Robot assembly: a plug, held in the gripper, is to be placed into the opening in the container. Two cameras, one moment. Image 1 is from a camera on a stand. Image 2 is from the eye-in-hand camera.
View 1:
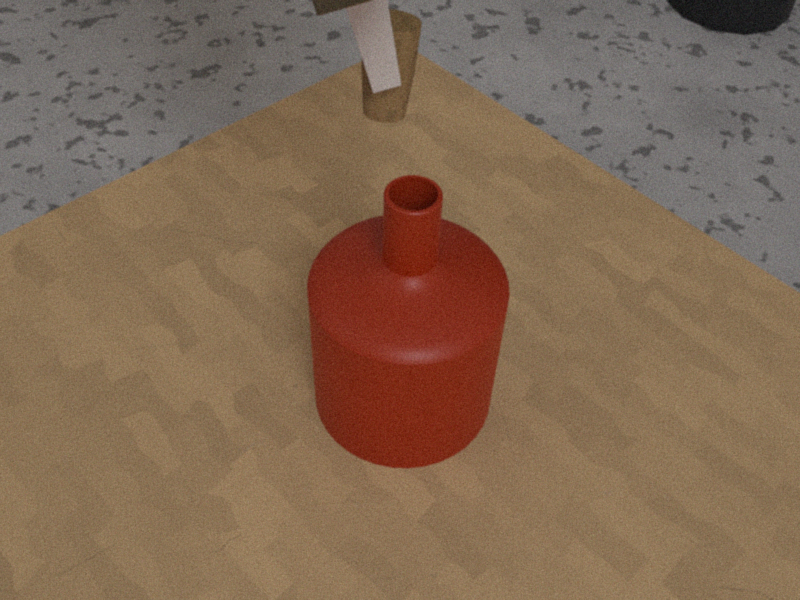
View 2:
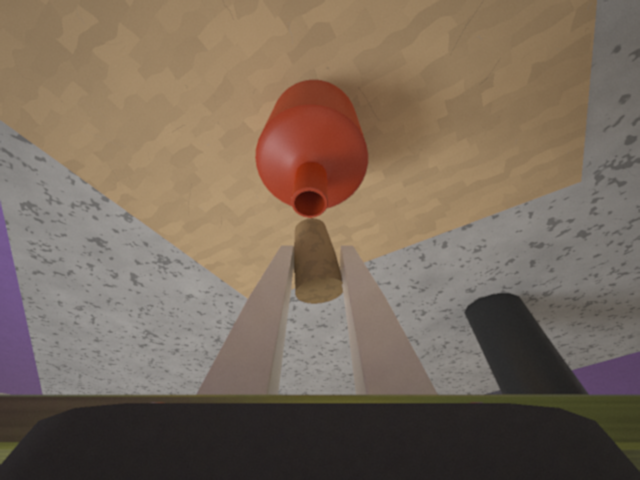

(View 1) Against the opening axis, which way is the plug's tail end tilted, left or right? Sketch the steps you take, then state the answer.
Leading end at (384, 112)
20 mm back along its center line: (390, 42)
If it were straight, that would be at (385, 48)
The difference has a component of 4.7 px right
At about 3.9 px/mm, that's 4.7 / 3.9 = 1.2 mm
Its tail end leans asin(1.2 / 20) = 3° that way, so its leading end points left
Final answer: Right
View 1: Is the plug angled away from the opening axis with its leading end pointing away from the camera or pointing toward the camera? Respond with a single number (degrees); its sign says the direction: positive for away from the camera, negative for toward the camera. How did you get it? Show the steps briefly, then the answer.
Leading end at (384, 112)
20 mm back along its center line: (390, 42)
If it were straight, that would be at (385, 48)
The difference has a component of 7.0 px away from the camera
At about 2.18 px/mm, that's 7.0 / 2.18 = 3.2 mm
Its tail end leans asin(3.2 / 20) = 9° that way, so its leading end points toward the camera
Final answer: -9
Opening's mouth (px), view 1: (413, 193)
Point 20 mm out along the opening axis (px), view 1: (416, 139)
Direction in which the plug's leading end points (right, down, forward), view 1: [-0.09, 0.77, 0.63]
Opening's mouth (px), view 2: (309, 203)
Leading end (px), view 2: (310, 229)
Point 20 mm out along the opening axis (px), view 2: (307, 231)
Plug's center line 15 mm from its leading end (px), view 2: (315, 262)
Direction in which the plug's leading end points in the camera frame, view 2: [-0.13, -0.72, 0.68]
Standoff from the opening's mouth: 29.1 mm
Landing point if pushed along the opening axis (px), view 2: (312, 187)
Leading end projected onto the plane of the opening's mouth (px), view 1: (382, 193)
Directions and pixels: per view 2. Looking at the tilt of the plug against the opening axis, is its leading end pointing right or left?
Left
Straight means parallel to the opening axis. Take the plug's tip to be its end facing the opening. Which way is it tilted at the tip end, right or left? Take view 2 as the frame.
left
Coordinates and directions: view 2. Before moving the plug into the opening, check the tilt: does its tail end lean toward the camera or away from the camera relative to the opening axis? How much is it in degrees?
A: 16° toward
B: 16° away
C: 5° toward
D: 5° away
D
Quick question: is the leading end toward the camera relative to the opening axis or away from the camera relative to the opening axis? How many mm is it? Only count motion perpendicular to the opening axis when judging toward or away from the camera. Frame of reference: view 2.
Toward, 9.1 mm
